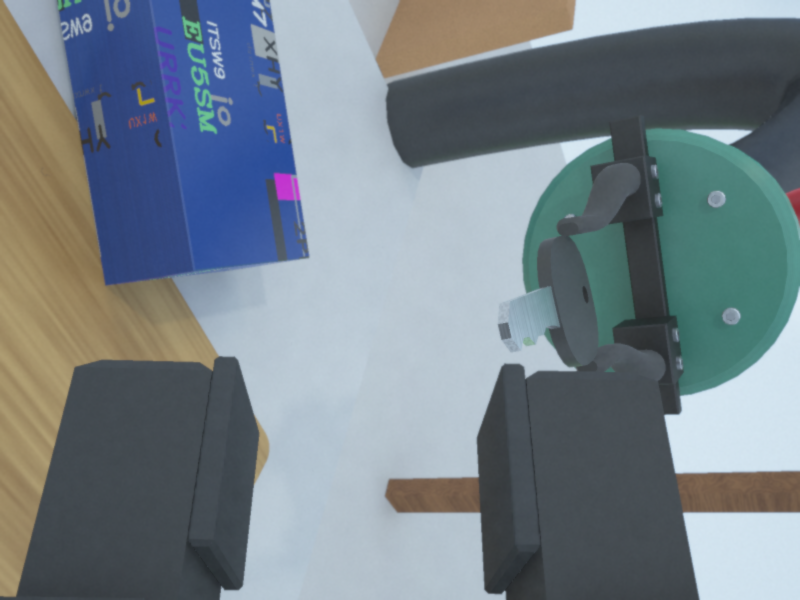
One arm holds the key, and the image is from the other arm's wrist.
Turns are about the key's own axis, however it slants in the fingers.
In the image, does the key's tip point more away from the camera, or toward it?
Toward
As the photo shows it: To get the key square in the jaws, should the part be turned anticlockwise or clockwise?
Clockwise
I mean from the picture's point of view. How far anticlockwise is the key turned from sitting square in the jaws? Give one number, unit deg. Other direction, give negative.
5
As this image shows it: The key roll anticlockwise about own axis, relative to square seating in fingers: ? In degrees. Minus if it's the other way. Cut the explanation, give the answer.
5
